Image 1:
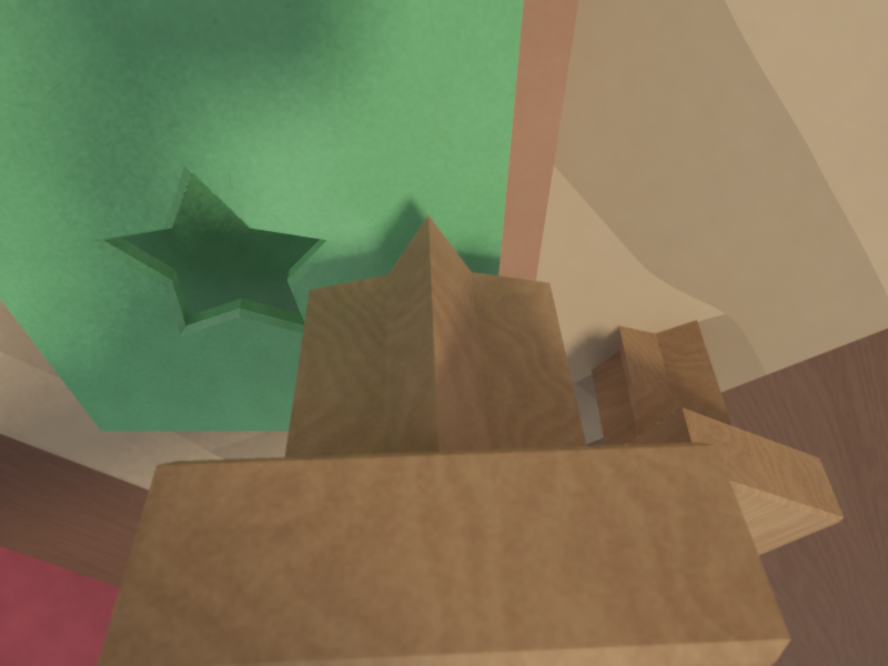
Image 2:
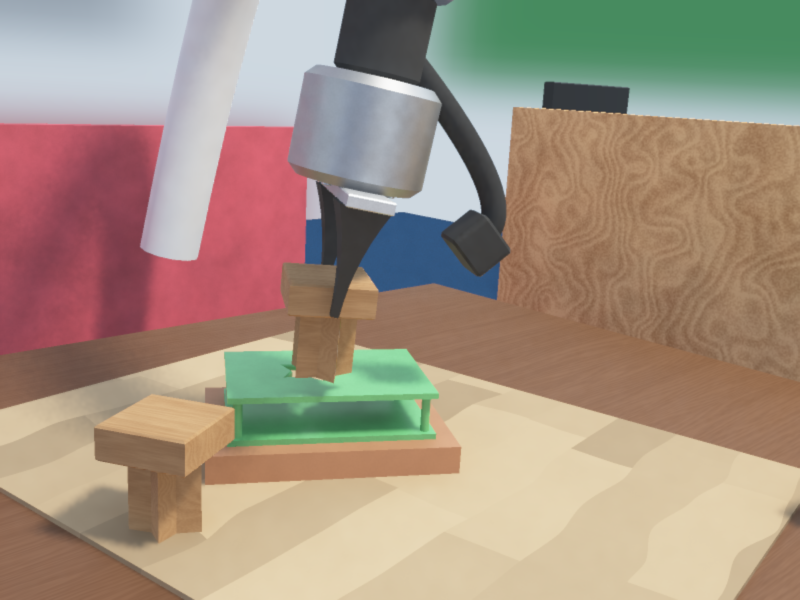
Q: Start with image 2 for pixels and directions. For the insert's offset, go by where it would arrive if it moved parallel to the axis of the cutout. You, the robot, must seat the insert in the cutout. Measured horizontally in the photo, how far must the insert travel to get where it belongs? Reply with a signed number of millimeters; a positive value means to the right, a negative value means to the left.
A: -5.6 mm
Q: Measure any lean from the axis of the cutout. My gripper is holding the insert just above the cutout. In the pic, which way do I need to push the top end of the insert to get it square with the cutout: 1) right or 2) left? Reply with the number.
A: 2
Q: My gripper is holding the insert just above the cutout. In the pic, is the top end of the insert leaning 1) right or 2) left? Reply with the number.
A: 1
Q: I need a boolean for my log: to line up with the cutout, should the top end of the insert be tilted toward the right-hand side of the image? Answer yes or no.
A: no
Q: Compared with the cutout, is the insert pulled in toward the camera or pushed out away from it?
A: Pulled in
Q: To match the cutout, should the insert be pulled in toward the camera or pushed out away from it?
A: Pushed out
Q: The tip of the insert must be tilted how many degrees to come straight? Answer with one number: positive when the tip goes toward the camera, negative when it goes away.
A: +2°
